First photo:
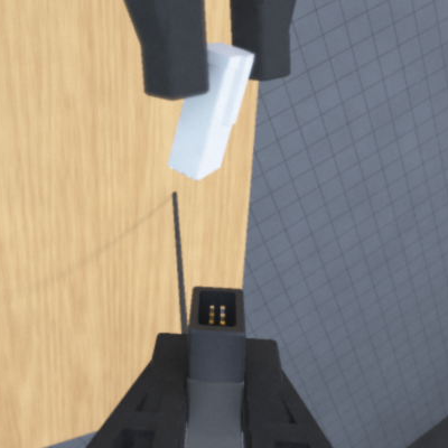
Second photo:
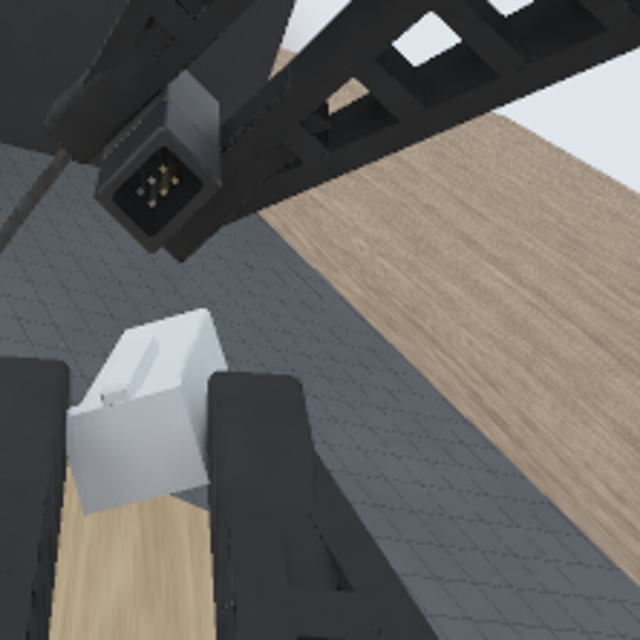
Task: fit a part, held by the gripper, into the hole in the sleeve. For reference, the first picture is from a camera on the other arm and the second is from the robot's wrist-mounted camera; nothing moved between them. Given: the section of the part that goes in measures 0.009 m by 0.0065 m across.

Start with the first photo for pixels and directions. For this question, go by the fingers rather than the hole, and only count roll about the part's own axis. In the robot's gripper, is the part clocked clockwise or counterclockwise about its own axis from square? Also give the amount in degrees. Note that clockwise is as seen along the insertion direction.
Counterclockwise, 21°
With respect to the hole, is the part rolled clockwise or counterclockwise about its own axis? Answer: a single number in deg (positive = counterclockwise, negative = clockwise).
-26
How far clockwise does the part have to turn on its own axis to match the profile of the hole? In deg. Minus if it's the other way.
-26
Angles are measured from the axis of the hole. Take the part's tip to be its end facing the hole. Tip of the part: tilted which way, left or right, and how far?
13° to the left
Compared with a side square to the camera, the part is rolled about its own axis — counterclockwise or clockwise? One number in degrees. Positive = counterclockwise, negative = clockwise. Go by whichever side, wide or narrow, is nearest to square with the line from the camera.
-24
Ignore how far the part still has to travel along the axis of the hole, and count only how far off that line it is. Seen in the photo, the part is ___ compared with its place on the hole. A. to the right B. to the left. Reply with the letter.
B
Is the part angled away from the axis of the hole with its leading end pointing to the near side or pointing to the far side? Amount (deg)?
Far side, 4°
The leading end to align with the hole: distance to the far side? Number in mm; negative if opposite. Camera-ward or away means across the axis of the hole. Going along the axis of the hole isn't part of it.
-0.9
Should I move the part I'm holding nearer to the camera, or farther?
I should move it nearer.
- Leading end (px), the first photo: (194, 167)
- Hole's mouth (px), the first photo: (217, 307)
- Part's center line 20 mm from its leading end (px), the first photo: (222, 61)
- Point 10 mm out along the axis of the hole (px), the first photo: (218, 259)
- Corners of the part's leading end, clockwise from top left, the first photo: (165, 166), (191, 153), (220, 167), (197, 182)
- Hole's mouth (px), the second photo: (157, 191)
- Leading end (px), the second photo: (175, 353)
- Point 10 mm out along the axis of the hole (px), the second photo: (153, 229)
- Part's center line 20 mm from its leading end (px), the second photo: (136, 439)
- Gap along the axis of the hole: 27.3 mm
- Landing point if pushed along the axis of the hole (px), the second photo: (181, 224)
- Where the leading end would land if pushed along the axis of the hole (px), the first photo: (192, 303)
